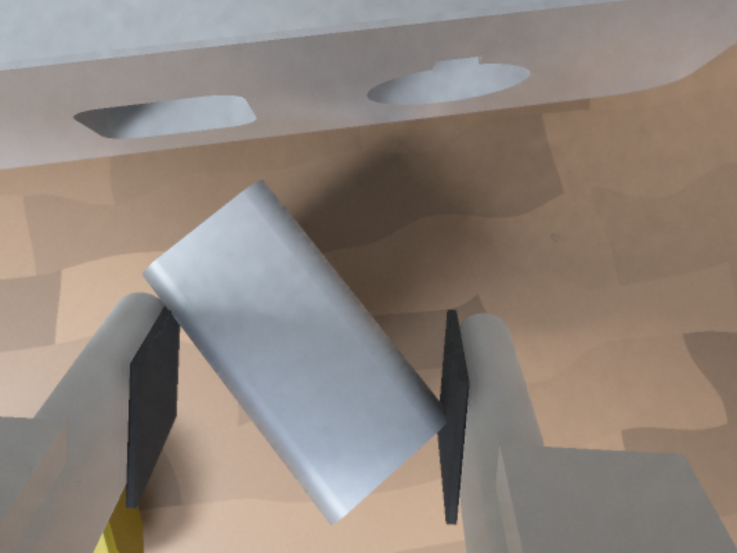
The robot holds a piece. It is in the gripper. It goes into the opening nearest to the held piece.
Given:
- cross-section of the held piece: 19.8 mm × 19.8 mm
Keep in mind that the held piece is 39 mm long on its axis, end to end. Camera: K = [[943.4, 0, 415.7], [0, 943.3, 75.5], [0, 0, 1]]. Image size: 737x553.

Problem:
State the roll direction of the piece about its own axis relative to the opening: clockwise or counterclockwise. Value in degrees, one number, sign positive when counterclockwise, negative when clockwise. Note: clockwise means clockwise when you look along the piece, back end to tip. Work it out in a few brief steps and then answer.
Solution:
Across its tip, its midline runs from [154, 278] to [268, 187]
Matched to the opening, that would run from [154, 278] to [268, 187]
So it's rolled about 0°
=> 0

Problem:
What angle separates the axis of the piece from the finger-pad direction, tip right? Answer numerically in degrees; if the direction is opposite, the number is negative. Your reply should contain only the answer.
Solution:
-43

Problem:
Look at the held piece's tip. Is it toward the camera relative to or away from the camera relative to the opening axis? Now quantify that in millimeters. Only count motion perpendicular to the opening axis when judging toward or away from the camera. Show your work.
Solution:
Tip at [212, 232], opening at [170, 118]
Gap along the axis ≈ 16.2 mm
Pushed straight in, it lands at [202, 118]
Its miss has a component of 2.7 px away from the camera
Scale that way ≈ 1.43 px/mm
Offset = 2.7 / 1.43 = 1.9 mm
=> Away, 1.9 mm

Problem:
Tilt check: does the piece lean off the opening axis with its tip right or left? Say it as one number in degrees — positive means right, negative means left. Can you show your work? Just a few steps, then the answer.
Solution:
Tip at [212, 232]
30 mm back along its center line: [347, 405]
If it were straight, that would be at [231, 459]
The difference has a component of 119.0 px right
At about 7.6 px/mm, that's 119.0 / 7.6 = 15.7 mm
Its back end leans asin(15.7 / 30) = 32° that way, so its tip points left
=> -32
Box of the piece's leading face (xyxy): [136, 176, 275, 281]
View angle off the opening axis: 78°
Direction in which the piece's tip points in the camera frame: [-0.64, -0.75, 0.17]
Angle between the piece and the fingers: 73°
